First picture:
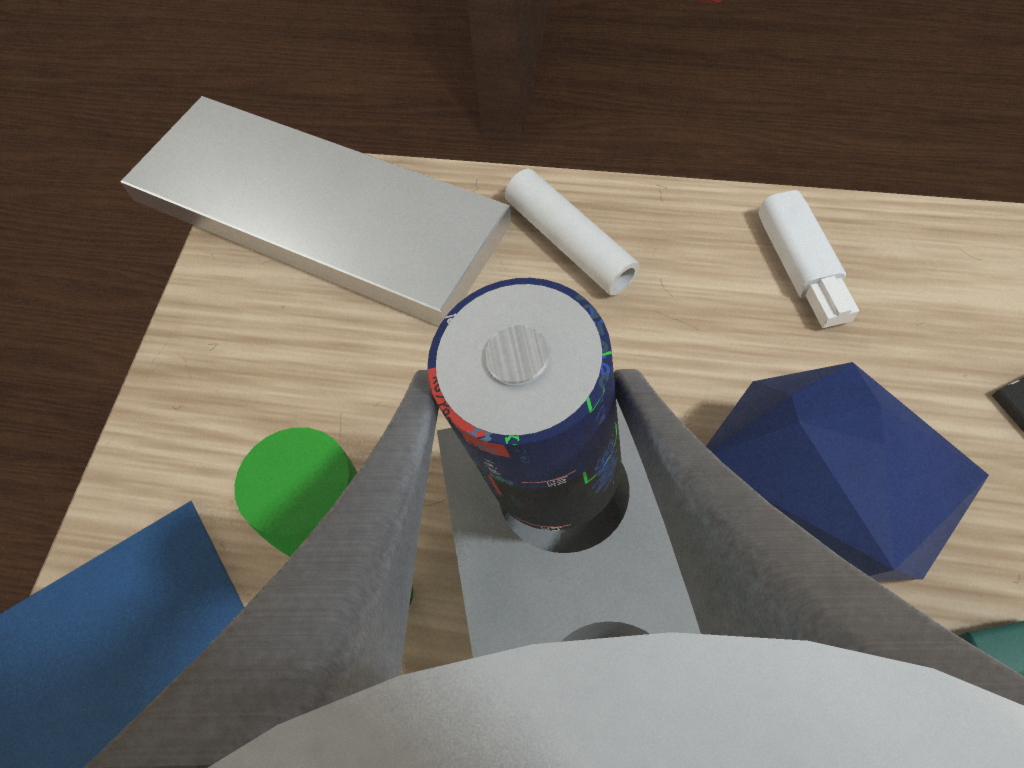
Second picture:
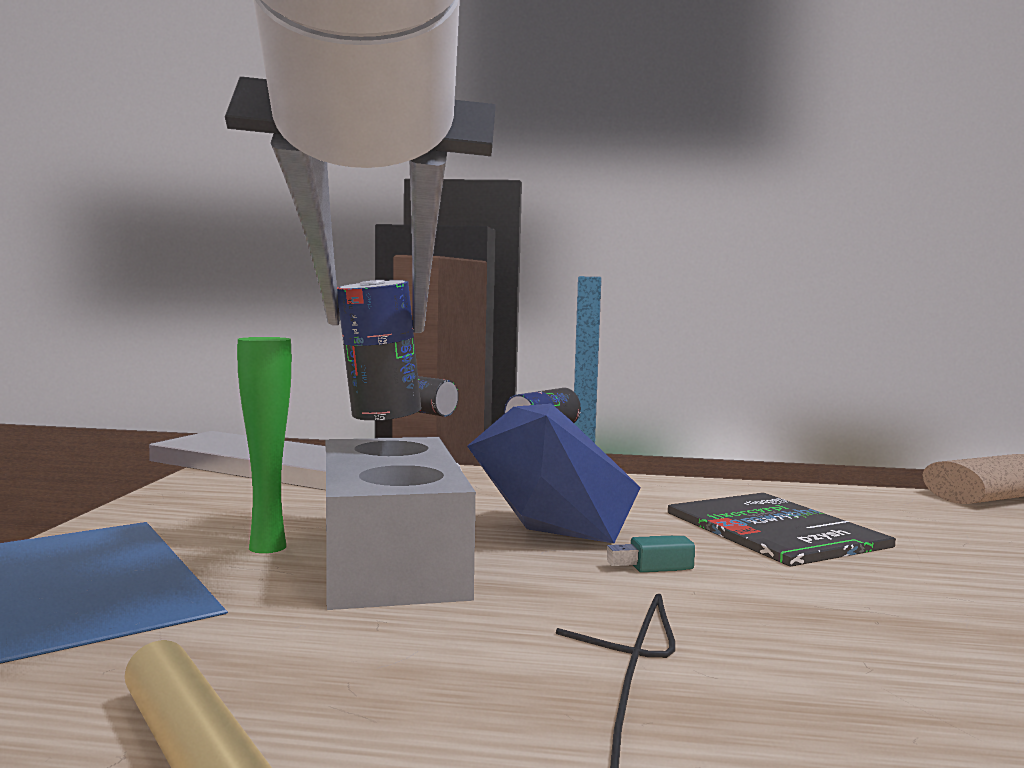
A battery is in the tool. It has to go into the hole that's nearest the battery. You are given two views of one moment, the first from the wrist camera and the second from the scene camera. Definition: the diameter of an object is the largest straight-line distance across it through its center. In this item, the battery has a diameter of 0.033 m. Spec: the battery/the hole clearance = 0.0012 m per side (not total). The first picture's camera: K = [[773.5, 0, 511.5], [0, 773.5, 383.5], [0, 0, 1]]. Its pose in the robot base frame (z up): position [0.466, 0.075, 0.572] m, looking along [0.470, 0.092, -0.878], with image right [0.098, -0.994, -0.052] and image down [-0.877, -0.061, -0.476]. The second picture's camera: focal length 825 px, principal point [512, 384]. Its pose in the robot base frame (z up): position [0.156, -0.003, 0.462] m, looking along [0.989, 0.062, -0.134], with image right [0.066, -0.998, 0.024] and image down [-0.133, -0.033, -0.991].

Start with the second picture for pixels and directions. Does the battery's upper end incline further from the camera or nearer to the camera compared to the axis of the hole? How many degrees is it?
3 degrees nearer

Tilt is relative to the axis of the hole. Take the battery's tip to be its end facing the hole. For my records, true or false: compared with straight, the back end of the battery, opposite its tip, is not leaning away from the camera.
True

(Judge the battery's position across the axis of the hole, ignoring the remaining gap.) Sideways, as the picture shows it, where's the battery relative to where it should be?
Too far left

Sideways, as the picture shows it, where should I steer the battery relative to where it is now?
Further right

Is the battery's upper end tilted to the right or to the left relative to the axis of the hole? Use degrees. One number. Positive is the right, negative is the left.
-6

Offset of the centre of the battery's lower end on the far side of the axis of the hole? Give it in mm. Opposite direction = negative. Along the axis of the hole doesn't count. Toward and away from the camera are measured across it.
0
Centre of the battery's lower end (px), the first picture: [554, 465]
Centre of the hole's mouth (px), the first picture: [563, 488]
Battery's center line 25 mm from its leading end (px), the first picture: [542, 429]
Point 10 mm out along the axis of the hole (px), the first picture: [563, 474]
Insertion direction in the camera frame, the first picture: [0.05, 0.48, 0.88]
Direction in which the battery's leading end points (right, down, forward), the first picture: [0.16, 0.41, 0.90]
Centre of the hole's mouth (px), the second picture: [391, 448]
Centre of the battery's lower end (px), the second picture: [386, 412]
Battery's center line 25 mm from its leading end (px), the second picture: [381, 360]
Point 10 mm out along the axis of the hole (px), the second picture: [391, 427]
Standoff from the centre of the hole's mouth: 18 mm
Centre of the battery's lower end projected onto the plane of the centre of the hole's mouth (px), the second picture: [386, 448]
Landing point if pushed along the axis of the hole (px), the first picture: [554, 490]
